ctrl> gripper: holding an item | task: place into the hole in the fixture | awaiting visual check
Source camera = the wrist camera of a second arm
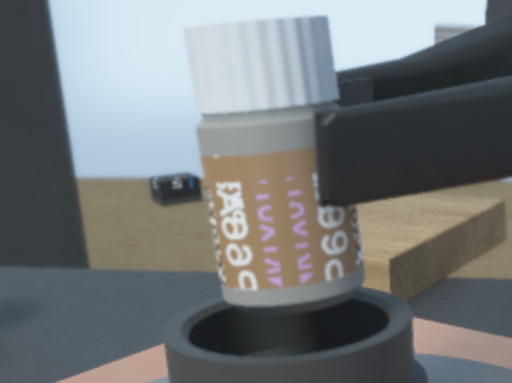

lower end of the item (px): (297, 299)
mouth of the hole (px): (290, 319)
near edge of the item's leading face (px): (298, 312)
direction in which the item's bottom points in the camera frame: [0.09, 0.96, 0.26]
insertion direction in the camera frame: [0.02, 0.95, 0.31]
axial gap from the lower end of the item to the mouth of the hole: 3.1 mm
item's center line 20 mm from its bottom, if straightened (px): (286, 173)
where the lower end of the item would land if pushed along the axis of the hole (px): (298, 317)

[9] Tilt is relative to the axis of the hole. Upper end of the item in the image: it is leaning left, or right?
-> left

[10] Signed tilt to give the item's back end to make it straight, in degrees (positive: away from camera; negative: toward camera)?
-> -4°

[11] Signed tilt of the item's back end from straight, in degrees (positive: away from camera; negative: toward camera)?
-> +4°
